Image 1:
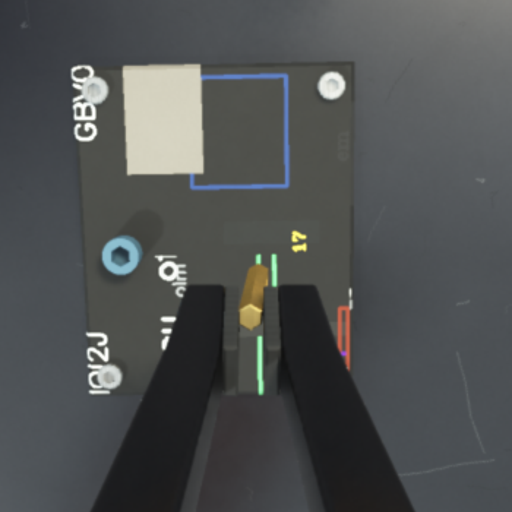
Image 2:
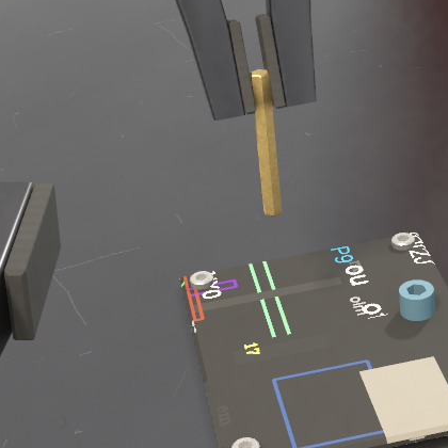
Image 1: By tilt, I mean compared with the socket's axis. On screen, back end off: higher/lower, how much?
Lower, 4°

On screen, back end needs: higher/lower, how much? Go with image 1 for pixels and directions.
Higher, 4°

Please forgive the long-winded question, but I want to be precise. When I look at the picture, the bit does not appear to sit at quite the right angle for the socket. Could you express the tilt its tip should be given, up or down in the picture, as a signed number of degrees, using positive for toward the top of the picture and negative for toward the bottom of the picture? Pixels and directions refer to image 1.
-4°

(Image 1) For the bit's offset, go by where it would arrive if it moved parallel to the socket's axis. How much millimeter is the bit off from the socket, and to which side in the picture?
33 mm to the right

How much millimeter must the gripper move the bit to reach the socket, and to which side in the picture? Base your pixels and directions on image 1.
33 mm to the left

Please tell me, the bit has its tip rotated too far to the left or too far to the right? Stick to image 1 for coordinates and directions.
Too far to the right.

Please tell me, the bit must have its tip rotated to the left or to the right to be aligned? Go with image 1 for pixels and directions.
To the left.

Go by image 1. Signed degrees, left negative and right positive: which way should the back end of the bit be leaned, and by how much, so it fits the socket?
+2°
